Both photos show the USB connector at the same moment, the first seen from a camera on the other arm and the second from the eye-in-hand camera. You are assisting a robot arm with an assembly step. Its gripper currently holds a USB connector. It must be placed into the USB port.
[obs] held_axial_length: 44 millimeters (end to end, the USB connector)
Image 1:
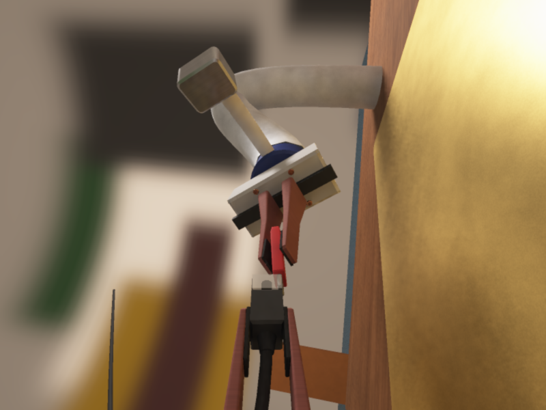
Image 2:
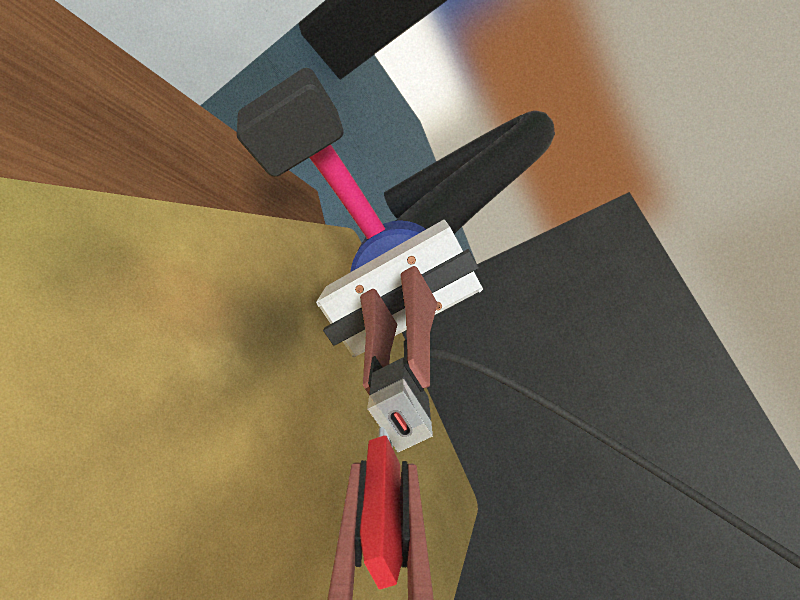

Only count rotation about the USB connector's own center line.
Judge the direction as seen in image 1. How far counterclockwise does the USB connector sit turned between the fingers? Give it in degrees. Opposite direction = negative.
-23
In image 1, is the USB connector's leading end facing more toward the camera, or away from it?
Toward
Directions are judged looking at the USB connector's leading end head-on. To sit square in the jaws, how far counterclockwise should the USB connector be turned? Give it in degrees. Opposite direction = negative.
23
